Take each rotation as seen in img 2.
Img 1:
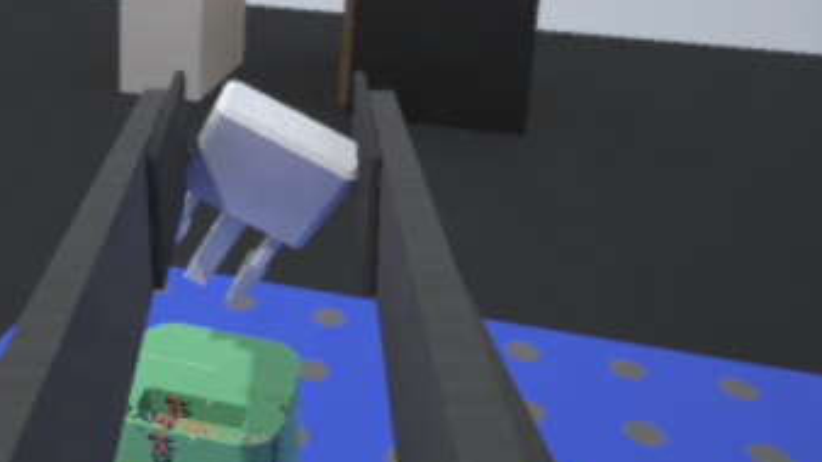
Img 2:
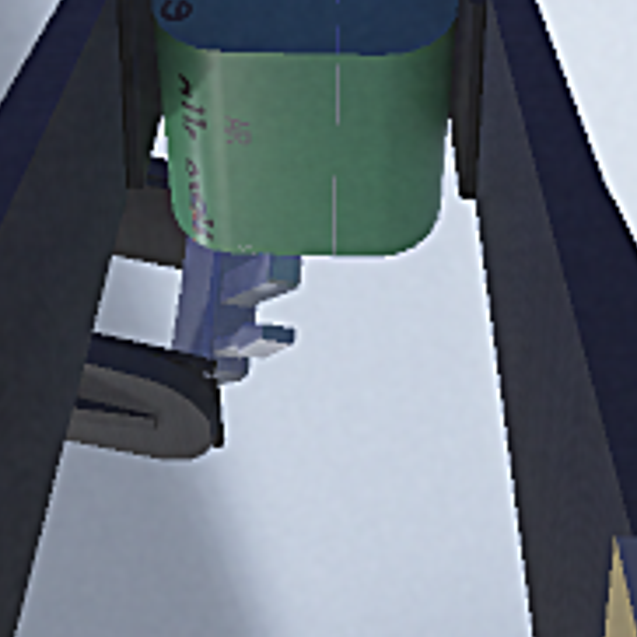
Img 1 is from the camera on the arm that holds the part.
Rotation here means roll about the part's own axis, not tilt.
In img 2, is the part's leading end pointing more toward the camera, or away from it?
toward

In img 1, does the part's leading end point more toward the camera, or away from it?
away

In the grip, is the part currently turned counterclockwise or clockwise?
counterclockwise
